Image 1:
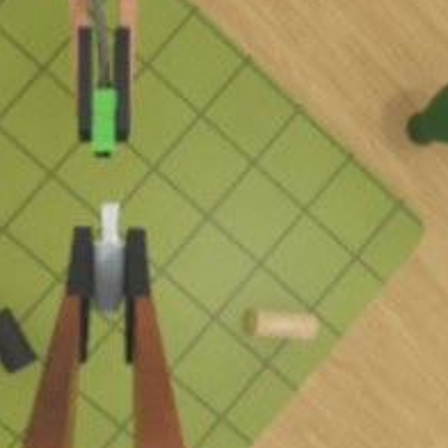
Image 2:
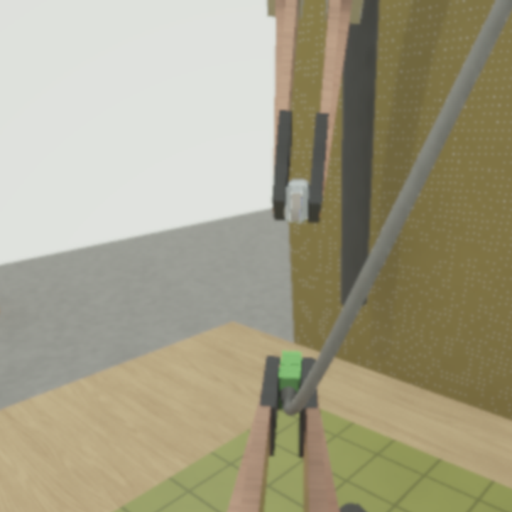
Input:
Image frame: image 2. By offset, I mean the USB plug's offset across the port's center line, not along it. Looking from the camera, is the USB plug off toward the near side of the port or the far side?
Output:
Near side

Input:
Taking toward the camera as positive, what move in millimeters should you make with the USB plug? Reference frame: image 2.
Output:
-61.7 mm

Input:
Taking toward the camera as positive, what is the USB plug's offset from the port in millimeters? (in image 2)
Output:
61.7 mm
